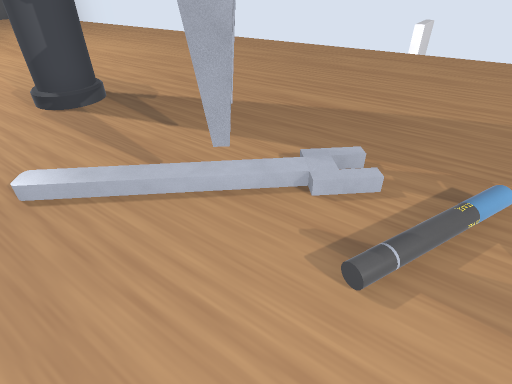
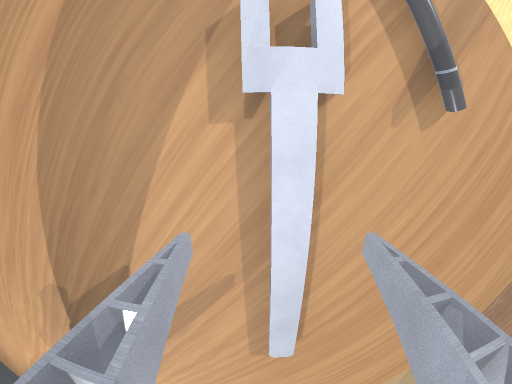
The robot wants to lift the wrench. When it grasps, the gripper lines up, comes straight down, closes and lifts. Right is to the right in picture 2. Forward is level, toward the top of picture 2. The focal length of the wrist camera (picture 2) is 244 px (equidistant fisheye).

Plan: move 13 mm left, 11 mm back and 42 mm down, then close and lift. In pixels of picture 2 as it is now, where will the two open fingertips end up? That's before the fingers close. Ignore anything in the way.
(190, 219) and (316, 220)

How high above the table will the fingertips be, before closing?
6 mm

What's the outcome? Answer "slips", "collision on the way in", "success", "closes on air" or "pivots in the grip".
success

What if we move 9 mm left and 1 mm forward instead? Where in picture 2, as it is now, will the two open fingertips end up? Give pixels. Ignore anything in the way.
(171, 239) and (346, 240)

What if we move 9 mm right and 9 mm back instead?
(212, 259) and (375, 256)

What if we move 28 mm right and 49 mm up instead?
(253, 342) and (468, 307)
